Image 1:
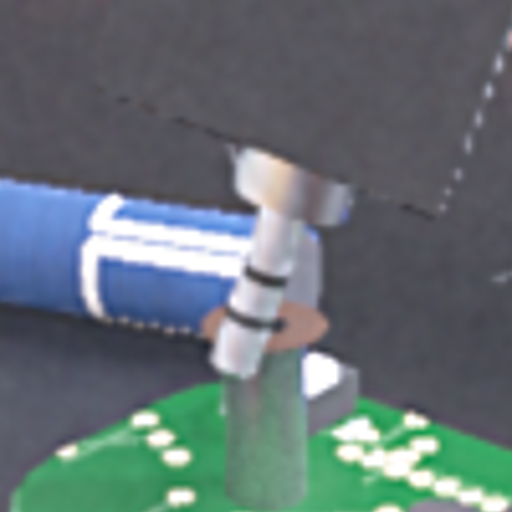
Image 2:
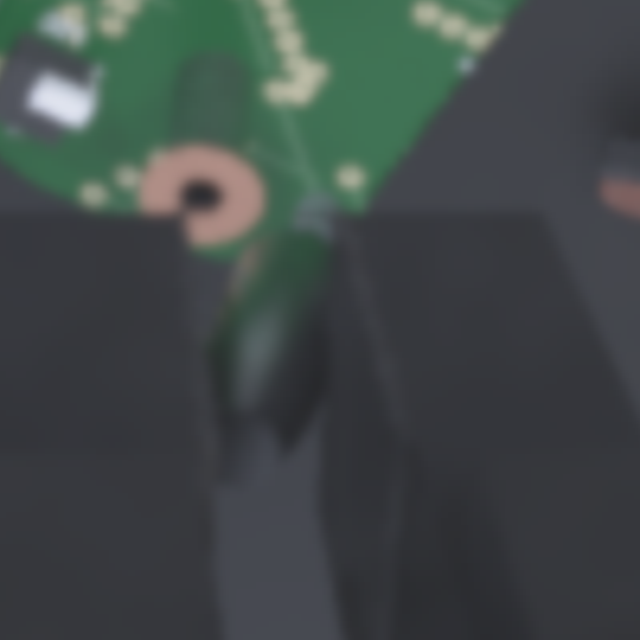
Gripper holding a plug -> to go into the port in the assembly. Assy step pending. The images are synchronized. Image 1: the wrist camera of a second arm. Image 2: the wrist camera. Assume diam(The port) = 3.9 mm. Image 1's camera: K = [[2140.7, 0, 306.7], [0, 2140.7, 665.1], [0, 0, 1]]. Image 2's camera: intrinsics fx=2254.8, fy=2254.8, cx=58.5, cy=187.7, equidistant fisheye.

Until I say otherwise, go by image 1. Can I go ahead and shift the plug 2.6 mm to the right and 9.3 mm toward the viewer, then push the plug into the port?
Not yet. That move goes the wrong way. Tilt the plug's back end 19 deg to the left and 3 deg toward the viewer, pivoting on its tip. Shift the plug 2.6 mm to the right and 9.3 mm away from the viewer. Then guide it straight in.
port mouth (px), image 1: x=264, y=325
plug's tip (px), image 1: x=231, y=370
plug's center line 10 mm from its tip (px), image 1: x=272, y=249
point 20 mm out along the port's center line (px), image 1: x=261, y=75
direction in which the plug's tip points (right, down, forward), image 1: [-0.32, 0.82, 0.48]
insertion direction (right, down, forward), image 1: [0.00, 0.84, 0.55]
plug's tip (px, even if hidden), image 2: x=321, y=209
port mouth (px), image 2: x=201, y=195
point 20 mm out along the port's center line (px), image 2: x=180, y=373
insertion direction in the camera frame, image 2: [0.12, -0.64, 0.75]
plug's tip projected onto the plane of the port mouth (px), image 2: x=321, y=205
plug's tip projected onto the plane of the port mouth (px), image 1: x=231, y=376
